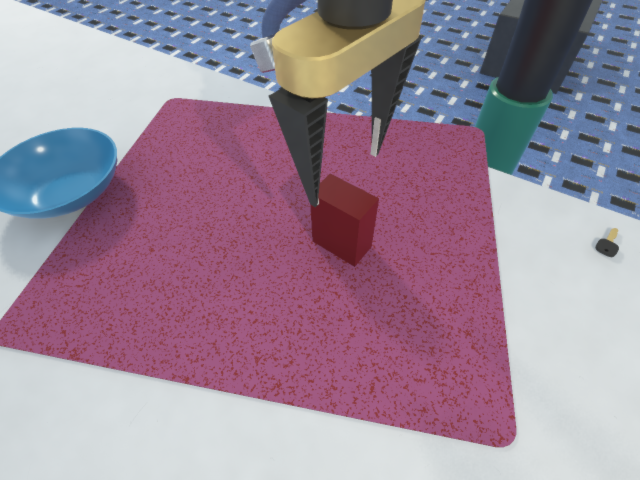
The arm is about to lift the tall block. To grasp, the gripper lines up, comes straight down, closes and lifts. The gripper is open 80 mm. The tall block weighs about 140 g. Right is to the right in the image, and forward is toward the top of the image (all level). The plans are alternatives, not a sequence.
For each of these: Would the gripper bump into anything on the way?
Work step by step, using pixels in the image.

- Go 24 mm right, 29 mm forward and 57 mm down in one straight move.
Path of the gripper's tip: (346, 178) to (365, 197)
Height above the table: 101 mm to 44 mm
After 40 mm, a finger hits the tall block at (329, 203).
Answer: Yes.

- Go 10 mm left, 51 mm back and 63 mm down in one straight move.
Path of the gripper's tip: (346, 178) to (335, 262)
Height above the table: 101 mm to 38 mm
After 45 mm, a finger hits the tall block at (370, 194).
Answer: Yes.
